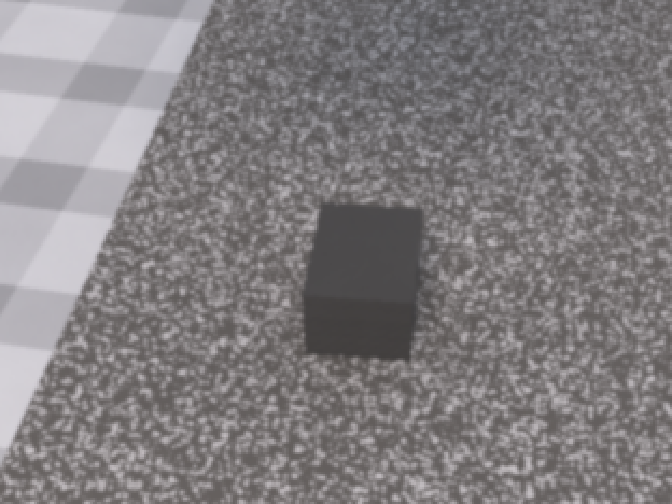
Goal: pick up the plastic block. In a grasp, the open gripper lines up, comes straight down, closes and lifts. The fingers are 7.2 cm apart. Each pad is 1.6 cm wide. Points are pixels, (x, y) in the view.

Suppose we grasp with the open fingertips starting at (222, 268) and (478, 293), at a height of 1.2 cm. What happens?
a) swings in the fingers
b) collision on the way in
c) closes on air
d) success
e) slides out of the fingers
d
